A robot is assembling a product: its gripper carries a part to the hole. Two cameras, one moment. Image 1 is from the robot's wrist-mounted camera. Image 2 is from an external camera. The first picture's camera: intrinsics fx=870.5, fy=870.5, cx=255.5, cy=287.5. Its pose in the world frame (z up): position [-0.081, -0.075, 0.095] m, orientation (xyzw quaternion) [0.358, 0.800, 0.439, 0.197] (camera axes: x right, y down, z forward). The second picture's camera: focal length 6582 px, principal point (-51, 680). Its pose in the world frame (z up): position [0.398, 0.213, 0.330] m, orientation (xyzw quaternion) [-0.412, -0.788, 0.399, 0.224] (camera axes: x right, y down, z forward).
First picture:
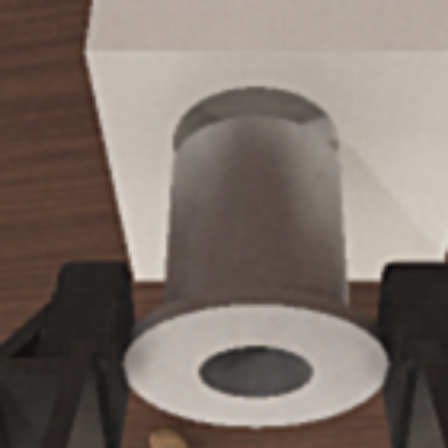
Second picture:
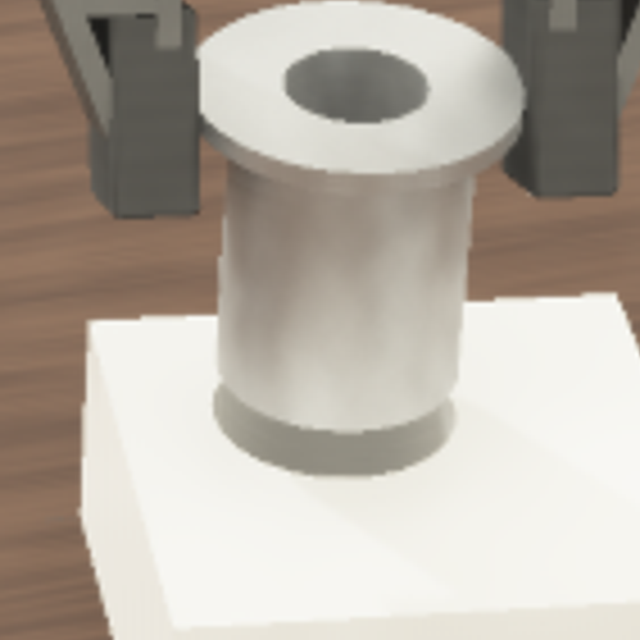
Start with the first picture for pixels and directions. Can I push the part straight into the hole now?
Yes. It's lined up and straight, so guide it straight in.
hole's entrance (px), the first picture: (255, 147)
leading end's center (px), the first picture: (255, 175)
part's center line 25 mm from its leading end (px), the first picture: (255, 353)
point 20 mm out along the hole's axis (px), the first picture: (255, 279)
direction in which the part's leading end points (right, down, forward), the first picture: [0.00, -0.84, 0.54]
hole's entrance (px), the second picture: (334, 410)
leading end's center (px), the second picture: (336, 364)
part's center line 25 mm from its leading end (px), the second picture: (354, 110)
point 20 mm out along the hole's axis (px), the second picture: (347, 210)
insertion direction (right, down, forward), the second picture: [-0.02, 0.81, 0.58]
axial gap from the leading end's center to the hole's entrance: 4.6 mm
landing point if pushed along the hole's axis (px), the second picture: (333, 409)
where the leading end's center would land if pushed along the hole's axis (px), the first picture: (255, 146)
